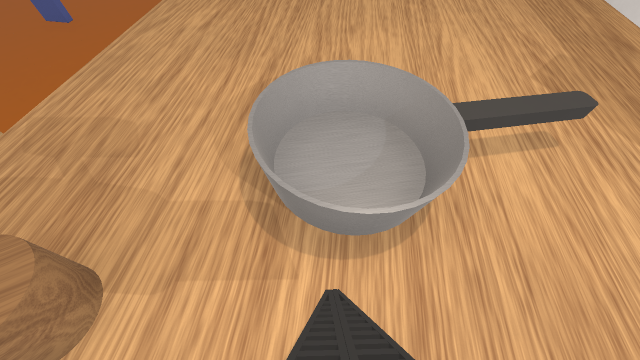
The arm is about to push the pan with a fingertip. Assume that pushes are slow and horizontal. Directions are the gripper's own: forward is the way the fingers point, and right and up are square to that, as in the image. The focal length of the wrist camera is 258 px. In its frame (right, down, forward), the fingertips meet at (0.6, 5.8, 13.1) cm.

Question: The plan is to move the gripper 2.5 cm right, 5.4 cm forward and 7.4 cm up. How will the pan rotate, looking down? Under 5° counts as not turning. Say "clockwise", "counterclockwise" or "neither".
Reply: neither

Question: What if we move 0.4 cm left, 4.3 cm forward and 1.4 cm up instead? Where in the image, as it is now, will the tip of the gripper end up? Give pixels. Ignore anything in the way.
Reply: (320, 244)

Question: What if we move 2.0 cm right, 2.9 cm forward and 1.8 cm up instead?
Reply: (361, 244)

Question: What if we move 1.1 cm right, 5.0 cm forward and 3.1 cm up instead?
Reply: (342, 217)

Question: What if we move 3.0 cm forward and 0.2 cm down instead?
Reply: (328, 275)

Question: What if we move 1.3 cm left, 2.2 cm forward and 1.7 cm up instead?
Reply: (306, 248)

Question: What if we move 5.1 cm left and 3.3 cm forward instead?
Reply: (247, 272)
